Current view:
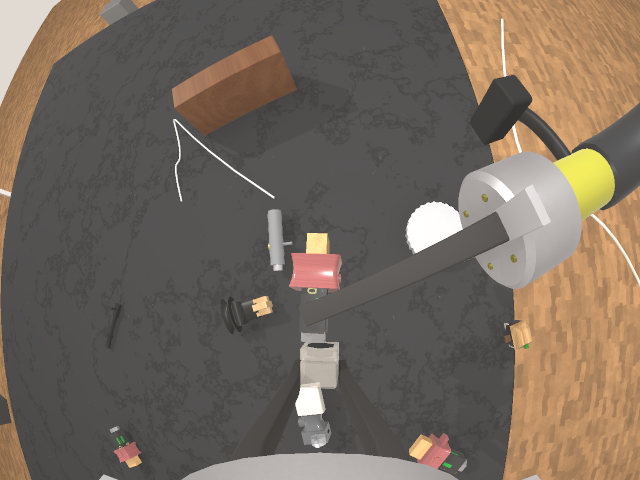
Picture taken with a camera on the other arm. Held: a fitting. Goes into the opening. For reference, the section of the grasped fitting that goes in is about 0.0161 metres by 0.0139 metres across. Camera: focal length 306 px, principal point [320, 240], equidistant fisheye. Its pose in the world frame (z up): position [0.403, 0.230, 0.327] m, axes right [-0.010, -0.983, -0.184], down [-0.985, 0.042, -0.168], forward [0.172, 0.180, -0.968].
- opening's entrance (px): [320, 345]
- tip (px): [313, 341]
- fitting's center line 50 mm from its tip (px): [317, 258]
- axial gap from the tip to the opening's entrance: 2.2 mm
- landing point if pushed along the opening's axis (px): [313, 345]
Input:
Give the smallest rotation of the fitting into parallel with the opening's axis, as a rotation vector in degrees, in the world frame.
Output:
[0, -7, 1]
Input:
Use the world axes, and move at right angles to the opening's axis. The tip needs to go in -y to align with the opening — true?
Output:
yes
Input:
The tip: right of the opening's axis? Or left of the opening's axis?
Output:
left
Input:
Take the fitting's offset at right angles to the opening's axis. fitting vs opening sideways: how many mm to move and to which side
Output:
4.3 mm, right
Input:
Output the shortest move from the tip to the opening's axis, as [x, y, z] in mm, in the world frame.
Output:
[-0.1, -4.2, -1.2]
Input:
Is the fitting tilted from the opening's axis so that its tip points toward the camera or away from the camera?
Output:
toward
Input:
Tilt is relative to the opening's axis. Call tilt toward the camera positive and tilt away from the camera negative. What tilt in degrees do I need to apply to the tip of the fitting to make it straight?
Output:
-6.4°
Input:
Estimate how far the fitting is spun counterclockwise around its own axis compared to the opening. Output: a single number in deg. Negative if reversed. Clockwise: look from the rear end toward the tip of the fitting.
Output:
-0.1
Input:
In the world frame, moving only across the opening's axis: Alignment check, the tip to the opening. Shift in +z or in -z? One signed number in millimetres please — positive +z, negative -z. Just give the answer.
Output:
-1.2
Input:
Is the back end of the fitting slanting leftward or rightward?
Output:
It slants rightward.
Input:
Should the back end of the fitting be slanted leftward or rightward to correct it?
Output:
It should be slanted leftward.
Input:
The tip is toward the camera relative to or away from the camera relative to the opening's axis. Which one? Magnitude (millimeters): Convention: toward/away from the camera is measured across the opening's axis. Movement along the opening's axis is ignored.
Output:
Can't tell exactly from this view: probably between 7.0 mm toward and 5.0 mm away. I'd look again from closer, or from another side.
